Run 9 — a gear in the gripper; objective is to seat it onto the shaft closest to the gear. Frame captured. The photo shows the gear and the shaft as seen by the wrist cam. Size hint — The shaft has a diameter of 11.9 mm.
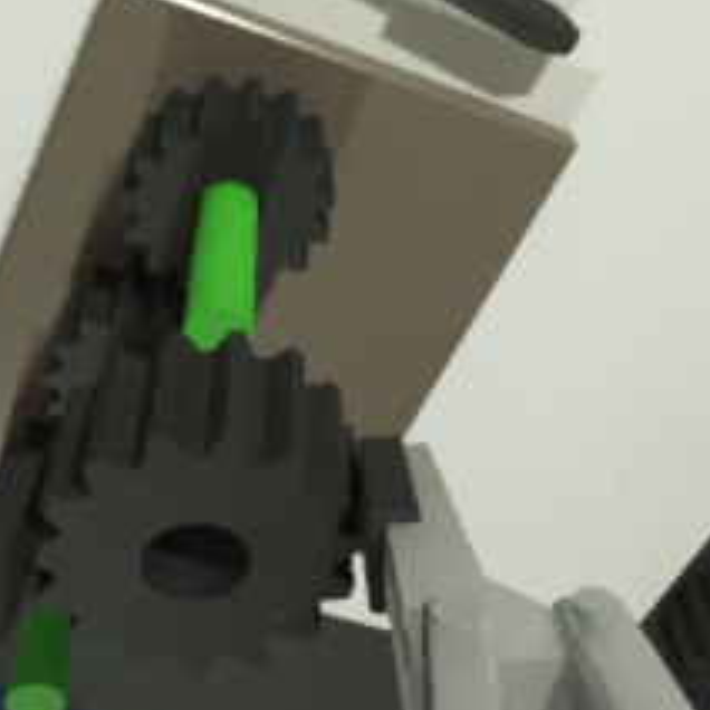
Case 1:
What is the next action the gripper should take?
It's lined up and straight, so slide it straight on.
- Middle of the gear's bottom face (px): [205, 445]
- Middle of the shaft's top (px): [217, 336]
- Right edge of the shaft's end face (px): [252, 337]
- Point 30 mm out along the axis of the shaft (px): [204, 487]
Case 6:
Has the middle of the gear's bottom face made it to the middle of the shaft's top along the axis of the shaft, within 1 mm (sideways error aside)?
No
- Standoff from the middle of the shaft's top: 22.7 mm
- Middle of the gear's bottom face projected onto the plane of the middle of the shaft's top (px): [215, 336]
